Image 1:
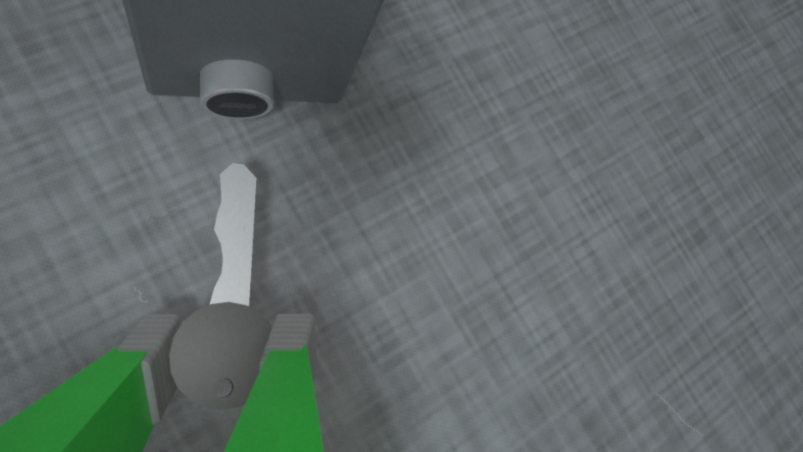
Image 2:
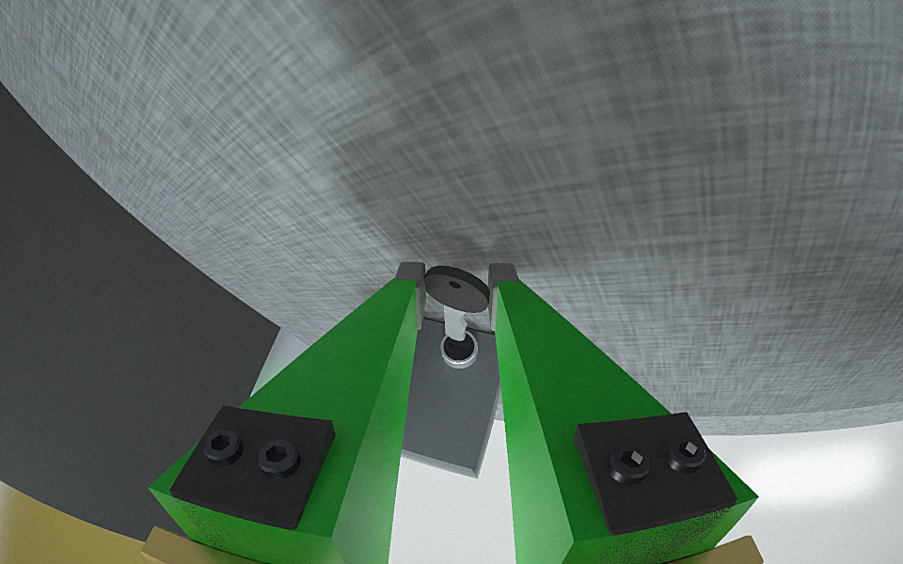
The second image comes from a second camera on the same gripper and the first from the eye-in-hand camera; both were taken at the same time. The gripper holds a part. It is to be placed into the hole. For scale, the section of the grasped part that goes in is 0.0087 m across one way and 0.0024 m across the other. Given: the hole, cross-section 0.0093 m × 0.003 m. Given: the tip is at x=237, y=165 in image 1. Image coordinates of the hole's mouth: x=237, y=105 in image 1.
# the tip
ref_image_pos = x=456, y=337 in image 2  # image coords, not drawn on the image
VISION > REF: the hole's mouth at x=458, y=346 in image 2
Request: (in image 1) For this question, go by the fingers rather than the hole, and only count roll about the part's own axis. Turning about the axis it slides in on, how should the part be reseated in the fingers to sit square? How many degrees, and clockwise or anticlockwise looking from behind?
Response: 19.4 degrees anticlockwise
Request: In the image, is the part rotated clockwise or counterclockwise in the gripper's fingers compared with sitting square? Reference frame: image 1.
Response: clockwise
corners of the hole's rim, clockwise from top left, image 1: x=217, y=102, x=257, y=103, x=256, y=108, x=217, y=107
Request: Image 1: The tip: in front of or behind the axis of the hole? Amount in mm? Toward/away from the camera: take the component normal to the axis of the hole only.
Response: in front, 2 mm
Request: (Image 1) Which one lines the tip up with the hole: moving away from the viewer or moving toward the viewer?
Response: away
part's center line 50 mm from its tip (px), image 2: x=456, y=281
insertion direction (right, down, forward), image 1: [-0.08, -0.97, 0.22]
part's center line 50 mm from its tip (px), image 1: x=223, y=384
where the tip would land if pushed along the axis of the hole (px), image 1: x=236, y=101
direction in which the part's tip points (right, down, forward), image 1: [-0.01, -0.97, 0.25]
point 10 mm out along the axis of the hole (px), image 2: x=457, y=338
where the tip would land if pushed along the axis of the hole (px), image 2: x=458, y=350
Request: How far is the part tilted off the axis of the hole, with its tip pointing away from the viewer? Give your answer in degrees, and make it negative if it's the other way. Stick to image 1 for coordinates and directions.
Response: 0.9
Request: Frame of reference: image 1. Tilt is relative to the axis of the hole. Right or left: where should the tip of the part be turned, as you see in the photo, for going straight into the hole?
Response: left
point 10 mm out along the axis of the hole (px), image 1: x=238, y=144
